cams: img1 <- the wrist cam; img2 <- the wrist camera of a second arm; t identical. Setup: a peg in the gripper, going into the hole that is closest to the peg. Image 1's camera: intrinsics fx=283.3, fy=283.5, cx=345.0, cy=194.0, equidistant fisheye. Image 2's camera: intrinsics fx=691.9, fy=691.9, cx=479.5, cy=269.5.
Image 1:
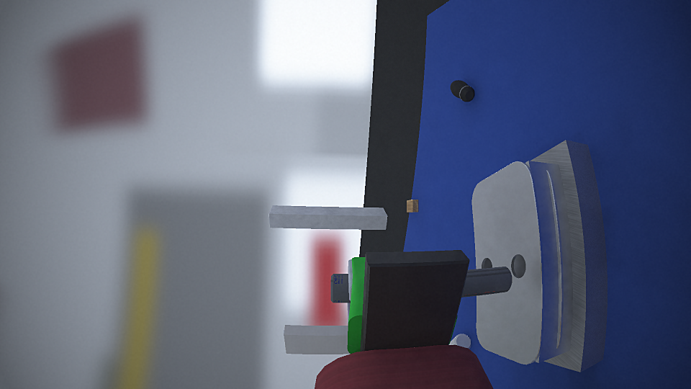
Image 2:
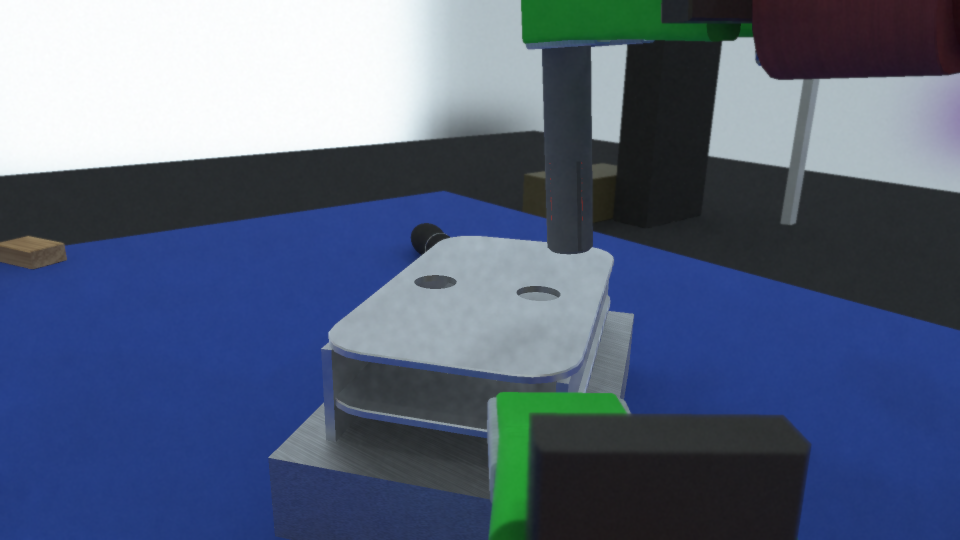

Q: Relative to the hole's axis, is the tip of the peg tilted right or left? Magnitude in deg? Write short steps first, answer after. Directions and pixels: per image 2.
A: Tip at [570, 249]
50 mm back along its center line: [566, 80]
If it were straight, that would be at [580, 80]
The difference has a component of 13.8 px left
At about 3.54 px/mm, that's 13.8 / 3.54 = 3.9 mm
Its tail end leans asin(3.9 / 50) = 4° that way, so its tip points right
=> 4 deg right
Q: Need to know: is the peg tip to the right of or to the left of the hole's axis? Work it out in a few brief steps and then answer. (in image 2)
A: Tip at [570, 249], hole at [538, 293]
Gap along the axis ≈ 17.5 mm
Pushed straight in, it lands at [566, 302]
Its miss has a component of 28.6 px right
Scale that way ≈ 3.15 px/mm
Offset = 28.6 / 3.15 = 9.1 mm
=> right
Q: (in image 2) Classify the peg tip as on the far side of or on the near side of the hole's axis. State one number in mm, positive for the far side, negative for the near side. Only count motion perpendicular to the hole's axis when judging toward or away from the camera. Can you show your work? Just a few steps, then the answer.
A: Image 2: tip at [570, 249], hole at [538, 293]
Image 1: tip at [506, 279], hole at [518, 266]
Let g be the gap along the axis, d the offset away from image 2's camera, and s the offset to the right in image 2
s ≈ 9.1 mm
In image 2 it looks 14.0 mm out along the axis: 0.94 g + 0.34 d - 0.01 s = 14.0
In image 1 it looks 6.1 mm across the axis (down is positive): -0.99 d - 0.11 s = 6.1
Solving: g = 17.6 mm, d = -7.2 mm
=> -7.2
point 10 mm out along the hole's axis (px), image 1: [505, 267]
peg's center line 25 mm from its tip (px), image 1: [465, 283]
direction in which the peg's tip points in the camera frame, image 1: [1.00, 0.01, 0.01]
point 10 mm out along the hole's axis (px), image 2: [540, 263]
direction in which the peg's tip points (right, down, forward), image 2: [0.05, 0.96, 0.28]
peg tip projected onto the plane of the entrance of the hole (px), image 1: [529, 275]
